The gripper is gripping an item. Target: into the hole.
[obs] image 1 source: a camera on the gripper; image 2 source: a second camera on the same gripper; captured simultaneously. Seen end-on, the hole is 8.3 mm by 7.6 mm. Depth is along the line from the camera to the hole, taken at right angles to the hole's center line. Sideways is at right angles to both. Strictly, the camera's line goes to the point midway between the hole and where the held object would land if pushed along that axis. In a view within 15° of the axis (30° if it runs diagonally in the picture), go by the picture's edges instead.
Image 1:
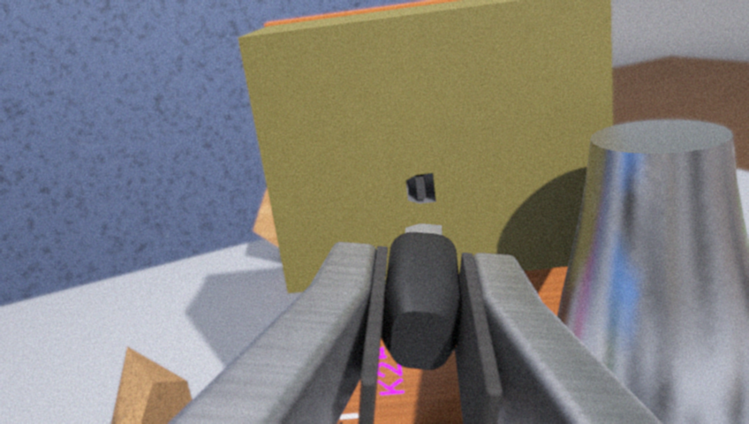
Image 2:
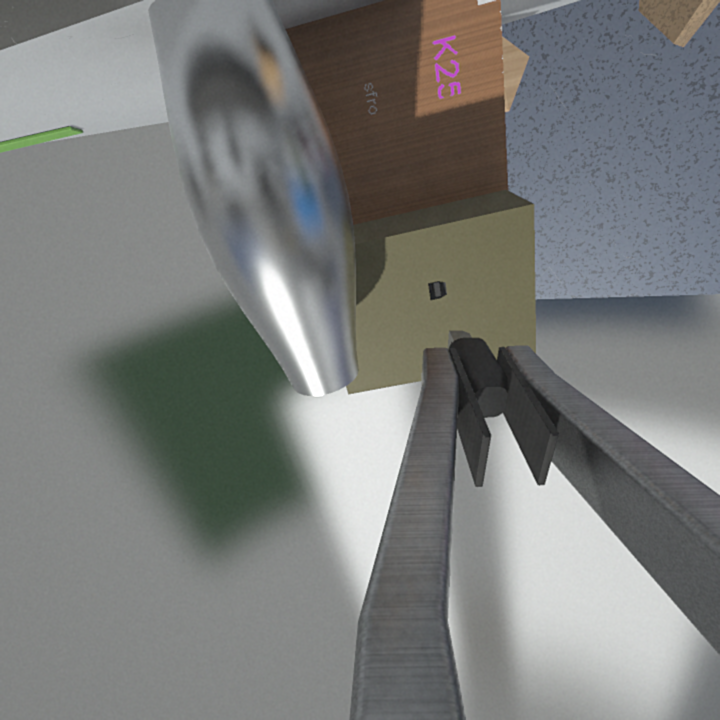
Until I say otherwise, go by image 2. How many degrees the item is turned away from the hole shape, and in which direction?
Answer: 11° clockwise

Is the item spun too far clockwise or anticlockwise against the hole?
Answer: clockwise

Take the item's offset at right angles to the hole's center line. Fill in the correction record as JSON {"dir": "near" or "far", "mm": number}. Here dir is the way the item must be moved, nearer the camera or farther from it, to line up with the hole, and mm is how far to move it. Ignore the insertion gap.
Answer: {"dir": "near", "mm": 2.4}

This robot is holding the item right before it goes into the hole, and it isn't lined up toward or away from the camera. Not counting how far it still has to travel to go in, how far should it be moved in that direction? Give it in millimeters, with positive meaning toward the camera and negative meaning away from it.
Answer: +2.4 mm

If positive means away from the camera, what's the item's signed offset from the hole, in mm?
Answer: +2.4 mm
